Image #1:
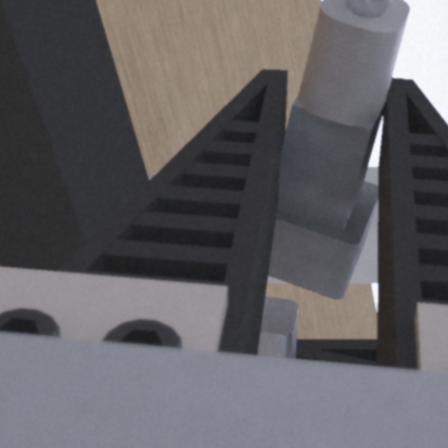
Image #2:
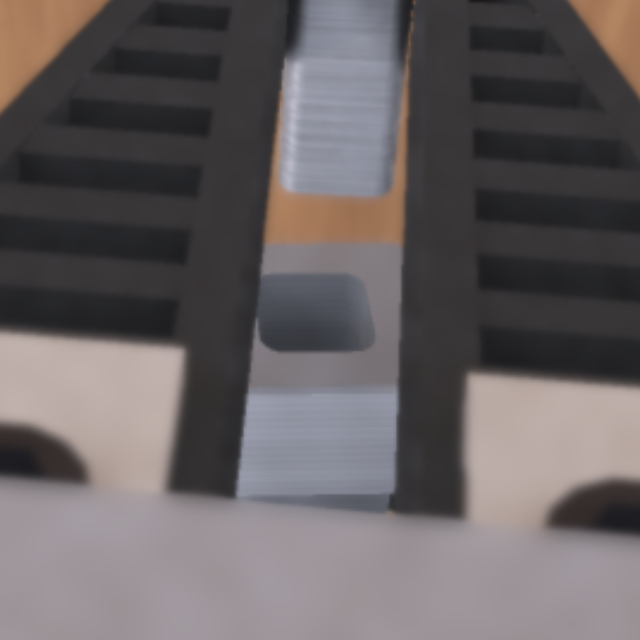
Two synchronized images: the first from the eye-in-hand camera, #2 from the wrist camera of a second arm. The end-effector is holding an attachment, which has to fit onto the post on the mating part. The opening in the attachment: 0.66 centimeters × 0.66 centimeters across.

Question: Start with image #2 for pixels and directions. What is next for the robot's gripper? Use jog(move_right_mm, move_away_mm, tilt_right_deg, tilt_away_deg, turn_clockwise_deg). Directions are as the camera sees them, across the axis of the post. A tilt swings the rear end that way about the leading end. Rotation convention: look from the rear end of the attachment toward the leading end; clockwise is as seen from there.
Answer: jog(0.6, 3.4, 1, 9, -7)
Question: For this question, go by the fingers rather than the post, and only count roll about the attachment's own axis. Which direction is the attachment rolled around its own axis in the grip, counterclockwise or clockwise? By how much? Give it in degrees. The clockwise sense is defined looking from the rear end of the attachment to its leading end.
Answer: clockwise, 12°
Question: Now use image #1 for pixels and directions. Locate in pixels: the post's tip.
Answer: (270, 314)
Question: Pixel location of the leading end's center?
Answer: (302, 252)
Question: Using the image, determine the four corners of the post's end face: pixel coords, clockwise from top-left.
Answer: (249, 293), (299, 301), (291, 336), (239, 328)
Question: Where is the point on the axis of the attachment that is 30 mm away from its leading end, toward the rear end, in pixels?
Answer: (362, 21)
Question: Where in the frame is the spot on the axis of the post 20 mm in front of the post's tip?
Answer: (274, 178)
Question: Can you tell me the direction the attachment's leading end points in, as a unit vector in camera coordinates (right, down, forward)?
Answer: [-0.17, 0.84, 0.51]
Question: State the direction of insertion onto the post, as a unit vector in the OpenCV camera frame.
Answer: [-0.02, 0.85, 0.52]
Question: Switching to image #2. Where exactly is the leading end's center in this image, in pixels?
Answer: (313, 311)
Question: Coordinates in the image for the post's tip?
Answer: (336, 153)
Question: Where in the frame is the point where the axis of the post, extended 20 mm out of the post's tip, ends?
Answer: (317, 378)
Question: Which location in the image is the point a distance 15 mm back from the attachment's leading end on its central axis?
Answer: (293, 498)
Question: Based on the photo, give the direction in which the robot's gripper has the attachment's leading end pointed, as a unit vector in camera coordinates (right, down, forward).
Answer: [0.04, -0.84, -0.54]
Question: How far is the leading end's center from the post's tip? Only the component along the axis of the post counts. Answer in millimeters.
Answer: 9.6 mm
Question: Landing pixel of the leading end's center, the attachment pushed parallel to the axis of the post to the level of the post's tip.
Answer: (322, 198)
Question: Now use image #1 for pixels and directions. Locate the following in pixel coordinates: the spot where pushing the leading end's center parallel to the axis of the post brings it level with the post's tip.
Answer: (298, 314)
